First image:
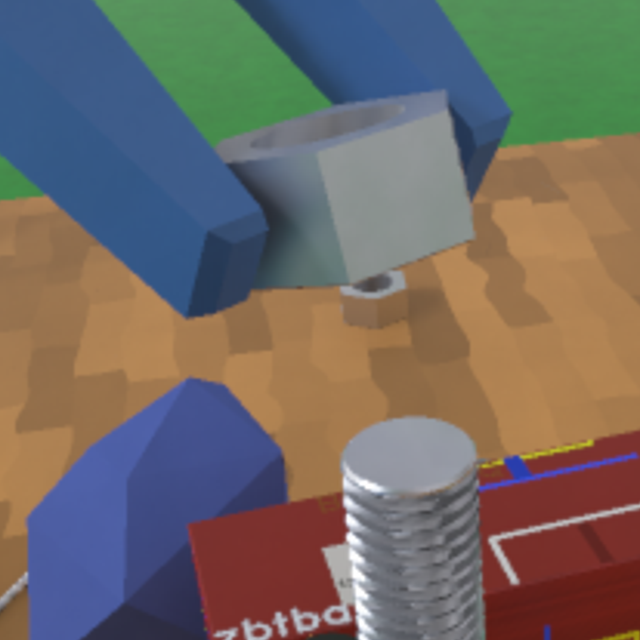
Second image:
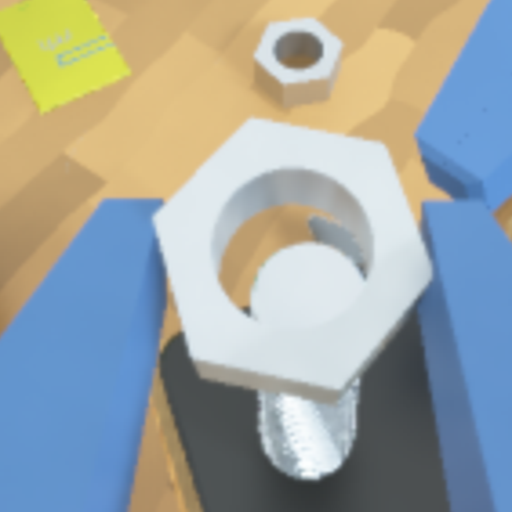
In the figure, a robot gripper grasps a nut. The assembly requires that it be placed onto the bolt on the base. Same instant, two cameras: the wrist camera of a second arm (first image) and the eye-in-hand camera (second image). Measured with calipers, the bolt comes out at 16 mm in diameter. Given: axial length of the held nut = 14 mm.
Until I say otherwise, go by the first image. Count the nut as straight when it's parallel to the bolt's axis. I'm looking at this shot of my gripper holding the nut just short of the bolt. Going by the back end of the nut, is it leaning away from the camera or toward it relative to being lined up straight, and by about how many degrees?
Away from the camera, 10.8°
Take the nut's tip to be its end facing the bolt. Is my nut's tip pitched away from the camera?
No.
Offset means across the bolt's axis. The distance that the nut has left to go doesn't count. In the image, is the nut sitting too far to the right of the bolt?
No
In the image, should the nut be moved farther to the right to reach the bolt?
Yes
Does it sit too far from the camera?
Yes.
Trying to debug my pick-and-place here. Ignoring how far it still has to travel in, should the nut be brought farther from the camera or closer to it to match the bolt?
Closer
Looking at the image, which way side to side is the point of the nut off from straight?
Right
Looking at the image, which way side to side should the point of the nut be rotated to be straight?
Left
